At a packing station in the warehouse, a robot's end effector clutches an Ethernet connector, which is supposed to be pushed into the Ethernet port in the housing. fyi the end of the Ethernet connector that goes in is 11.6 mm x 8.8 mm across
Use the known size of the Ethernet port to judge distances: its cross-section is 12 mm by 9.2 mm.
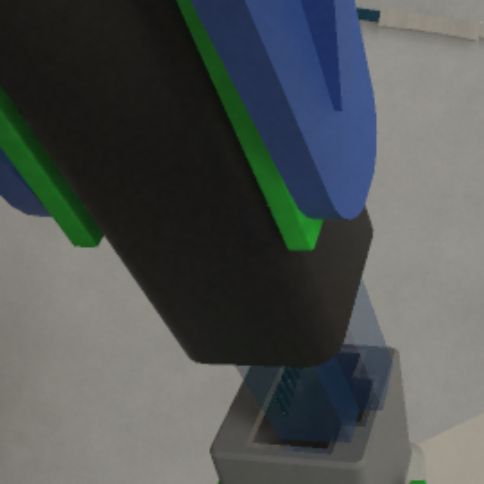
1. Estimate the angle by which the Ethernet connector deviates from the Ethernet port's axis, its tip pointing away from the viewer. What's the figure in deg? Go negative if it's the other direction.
9

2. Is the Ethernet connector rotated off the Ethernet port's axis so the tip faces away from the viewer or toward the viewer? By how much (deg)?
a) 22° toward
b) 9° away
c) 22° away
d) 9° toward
b

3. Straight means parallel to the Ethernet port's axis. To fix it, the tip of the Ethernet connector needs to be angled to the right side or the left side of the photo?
It needs to be angled to the left side.

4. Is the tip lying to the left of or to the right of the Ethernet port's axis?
Right

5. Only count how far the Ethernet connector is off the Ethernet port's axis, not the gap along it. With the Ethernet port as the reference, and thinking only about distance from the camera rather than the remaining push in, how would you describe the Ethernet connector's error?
Closer to the camera than the target
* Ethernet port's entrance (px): (309, 395)
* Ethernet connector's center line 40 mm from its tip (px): (160, 27)
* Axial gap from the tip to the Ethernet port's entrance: 1.5 mm
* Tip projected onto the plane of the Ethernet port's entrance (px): (334, 396)
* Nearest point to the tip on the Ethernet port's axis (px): (307, 385)
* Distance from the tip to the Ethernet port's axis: 2.4 mm
